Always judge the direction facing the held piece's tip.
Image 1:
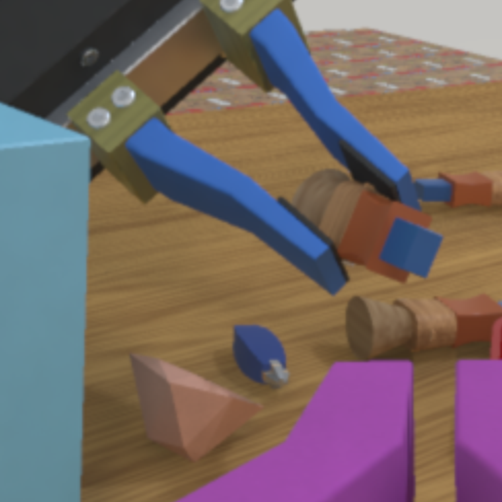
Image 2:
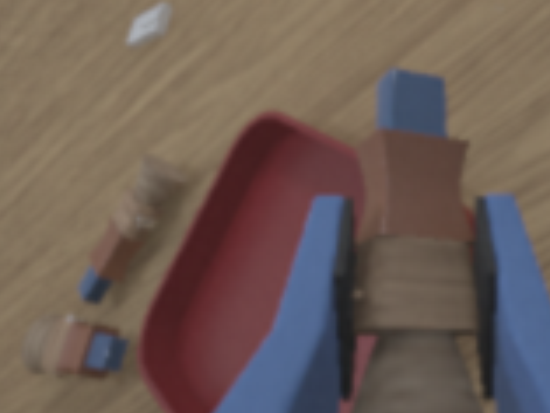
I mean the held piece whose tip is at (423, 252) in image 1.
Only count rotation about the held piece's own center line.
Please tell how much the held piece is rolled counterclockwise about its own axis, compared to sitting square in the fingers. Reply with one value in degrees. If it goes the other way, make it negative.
26
